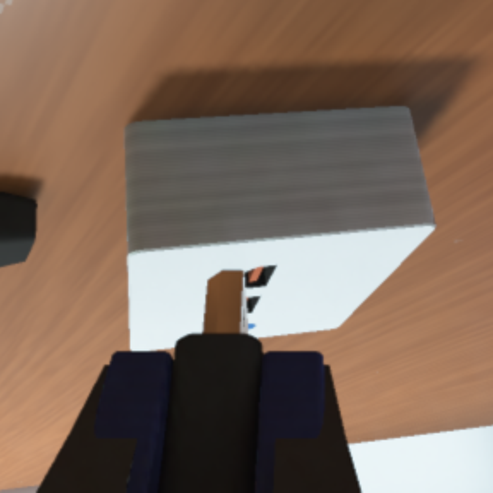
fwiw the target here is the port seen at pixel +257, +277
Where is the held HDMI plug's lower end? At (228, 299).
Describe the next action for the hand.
Tilt the held HDMI plug's tail end 8.2° right and 17.3° to the far side, pivoting on its tip. Roll it 8.4° clockwise, as seen from its tail end. Move the held HDMI plug 4.4 mm right and 40.3 mm to the far side. Then push it straight in.
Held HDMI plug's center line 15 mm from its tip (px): (219, 425)
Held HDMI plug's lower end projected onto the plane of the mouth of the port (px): (220, 208)
